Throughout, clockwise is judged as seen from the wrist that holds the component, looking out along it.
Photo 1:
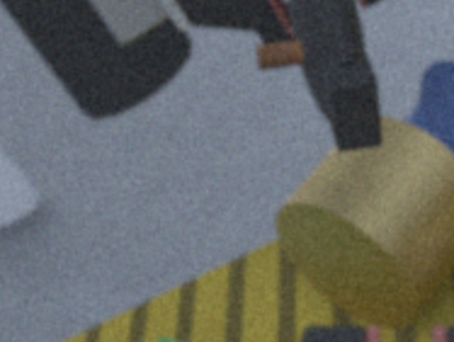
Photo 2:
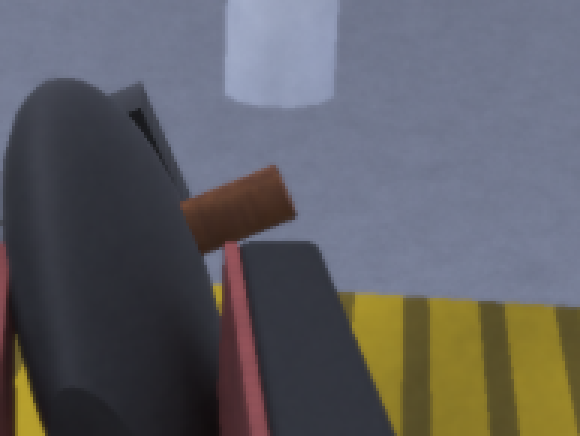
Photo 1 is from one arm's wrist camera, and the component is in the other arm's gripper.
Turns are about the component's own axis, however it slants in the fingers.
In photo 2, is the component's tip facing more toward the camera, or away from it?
Away

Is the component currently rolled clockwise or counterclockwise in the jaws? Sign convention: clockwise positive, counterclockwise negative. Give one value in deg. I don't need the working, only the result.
-24
